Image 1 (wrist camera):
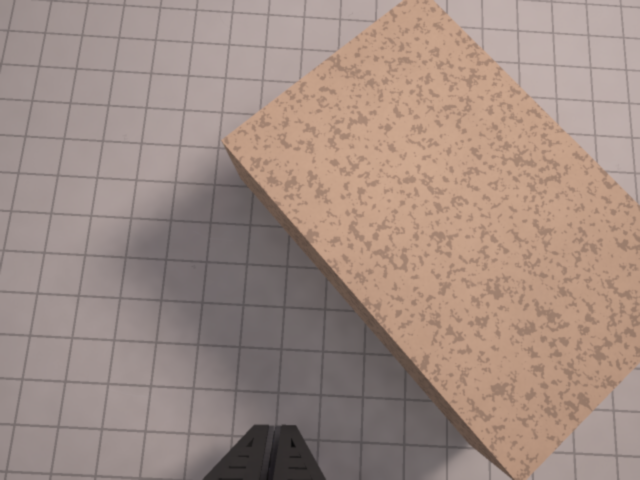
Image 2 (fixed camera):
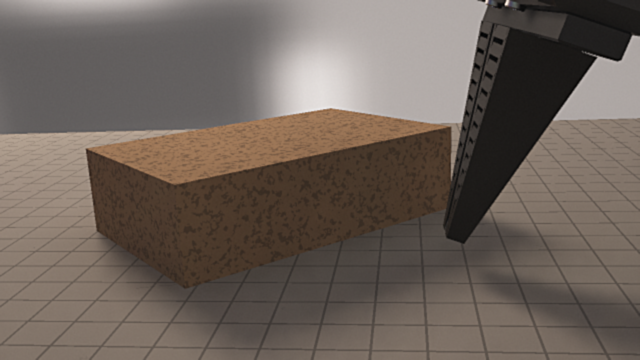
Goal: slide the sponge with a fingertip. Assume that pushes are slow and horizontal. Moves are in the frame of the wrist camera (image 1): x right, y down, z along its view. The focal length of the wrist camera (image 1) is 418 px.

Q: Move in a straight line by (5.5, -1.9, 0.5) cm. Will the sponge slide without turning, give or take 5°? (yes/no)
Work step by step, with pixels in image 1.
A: The push goes from (275, 433) to (468, 358).
In image 1, it goes mostly right.
The center of mass is at (445, 223). Projected to the push's height, it's at (439, 227).
The push's line passes below the center of mass.
Pushing right, below the center of mass, turns it counterclockwise.
Answer: no
